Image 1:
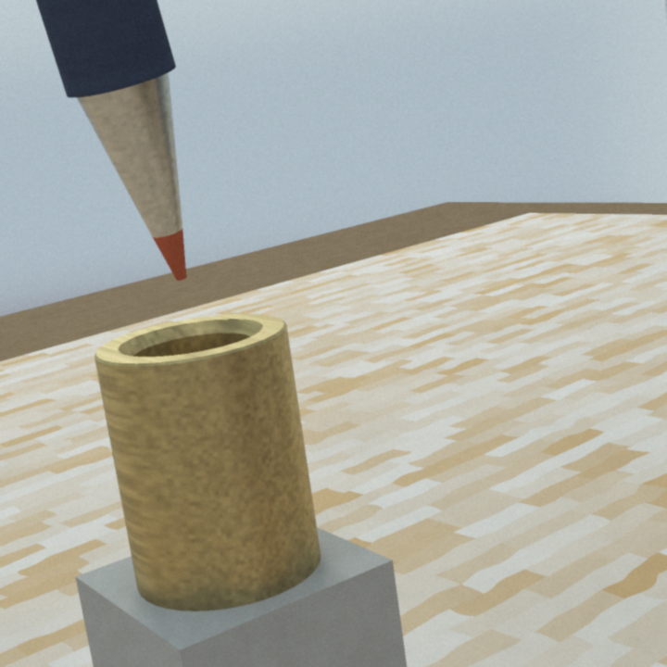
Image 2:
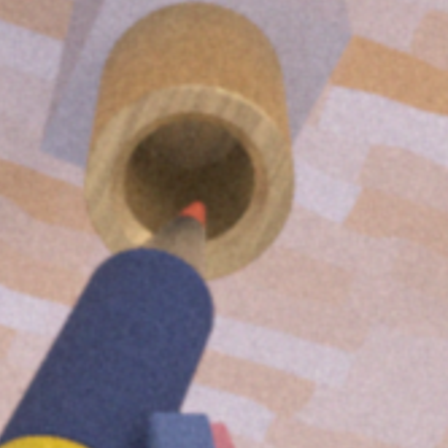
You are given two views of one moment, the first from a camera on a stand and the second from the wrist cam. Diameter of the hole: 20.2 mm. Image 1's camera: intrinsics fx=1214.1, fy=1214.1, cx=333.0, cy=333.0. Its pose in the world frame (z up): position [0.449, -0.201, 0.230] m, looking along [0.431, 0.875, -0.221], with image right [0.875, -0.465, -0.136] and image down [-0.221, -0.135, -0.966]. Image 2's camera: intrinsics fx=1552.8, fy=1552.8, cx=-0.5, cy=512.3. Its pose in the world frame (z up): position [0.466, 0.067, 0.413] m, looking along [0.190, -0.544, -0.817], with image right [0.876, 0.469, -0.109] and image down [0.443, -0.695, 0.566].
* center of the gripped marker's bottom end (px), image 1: (181, 278)
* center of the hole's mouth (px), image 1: (190, 337)
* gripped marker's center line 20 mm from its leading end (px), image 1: (146, 163)
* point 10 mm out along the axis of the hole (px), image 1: (180, 278)
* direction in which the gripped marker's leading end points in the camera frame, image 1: [0.23, 0.90, 0.37]
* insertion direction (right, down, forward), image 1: [0.14, 0.97, 0.22]
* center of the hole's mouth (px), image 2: (188, 188)
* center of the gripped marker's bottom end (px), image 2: (197, 208)
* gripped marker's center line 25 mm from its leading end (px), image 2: (162, 281)
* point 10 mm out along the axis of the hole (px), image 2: (188, 215)
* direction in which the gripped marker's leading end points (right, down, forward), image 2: [0.29, -0.55, 0.78]
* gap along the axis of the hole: 9.6 mm
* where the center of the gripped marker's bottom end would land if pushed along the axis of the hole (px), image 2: (197, 182)
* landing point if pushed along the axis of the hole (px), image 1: (190, 334)

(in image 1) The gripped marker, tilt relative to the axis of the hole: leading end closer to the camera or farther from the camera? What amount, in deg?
8 deg farther

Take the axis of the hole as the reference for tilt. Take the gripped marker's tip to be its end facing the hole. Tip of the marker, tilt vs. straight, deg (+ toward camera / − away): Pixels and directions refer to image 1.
-8°

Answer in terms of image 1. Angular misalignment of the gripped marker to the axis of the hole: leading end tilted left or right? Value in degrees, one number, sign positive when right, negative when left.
7

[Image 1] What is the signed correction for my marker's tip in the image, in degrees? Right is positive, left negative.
-7°

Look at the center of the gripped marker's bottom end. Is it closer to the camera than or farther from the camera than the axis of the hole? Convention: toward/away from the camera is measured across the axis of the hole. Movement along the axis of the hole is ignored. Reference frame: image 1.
farther

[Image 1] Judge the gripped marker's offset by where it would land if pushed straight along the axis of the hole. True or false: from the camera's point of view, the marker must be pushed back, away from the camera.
False
